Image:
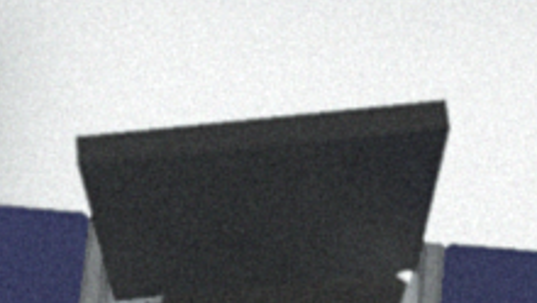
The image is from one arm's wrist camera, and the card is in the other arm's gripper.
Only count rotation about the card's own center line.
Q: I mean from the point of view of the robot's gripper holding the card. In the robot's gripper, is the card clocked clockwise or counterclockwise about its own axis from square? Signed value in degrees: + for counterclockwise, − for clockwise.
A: -11.0
